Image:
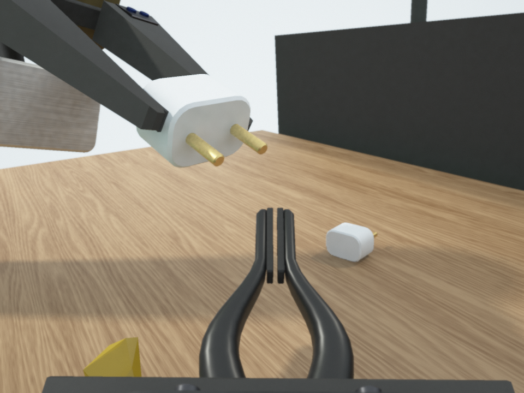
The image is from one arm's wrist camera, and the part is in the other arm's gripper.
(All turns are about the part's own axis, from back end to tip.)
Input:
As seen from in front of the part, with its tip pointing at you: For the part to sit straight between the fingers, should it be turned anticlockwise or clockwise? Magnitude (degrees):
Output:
16° clockwise

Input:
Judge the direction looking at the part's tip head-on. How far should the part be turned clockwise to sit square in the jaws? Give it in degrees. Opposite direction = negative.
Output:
16

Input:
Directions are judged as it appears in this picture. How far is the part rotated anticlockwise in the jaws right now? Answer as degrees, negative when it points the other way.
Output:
16

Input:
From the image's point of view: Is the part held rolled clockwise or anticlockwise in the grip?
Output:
anticlockwise
